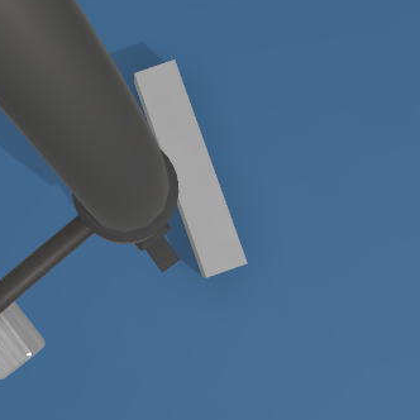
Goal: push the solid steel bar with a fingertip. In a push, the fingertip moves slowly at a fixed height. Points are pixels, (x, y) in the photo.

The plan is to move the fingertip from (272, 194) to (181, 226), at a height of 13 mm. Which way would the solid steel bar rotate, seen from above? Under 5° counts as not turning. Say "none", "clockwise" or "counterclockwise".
clockwise
